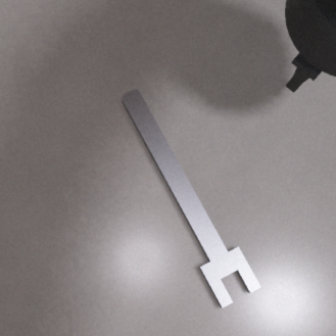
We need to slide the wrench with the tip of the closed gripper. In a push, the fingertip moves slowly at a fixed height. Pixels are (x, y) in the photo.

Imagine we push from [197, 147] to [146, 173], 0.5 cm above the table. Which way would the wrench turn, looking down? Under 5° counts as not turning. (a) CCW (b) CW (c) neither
a
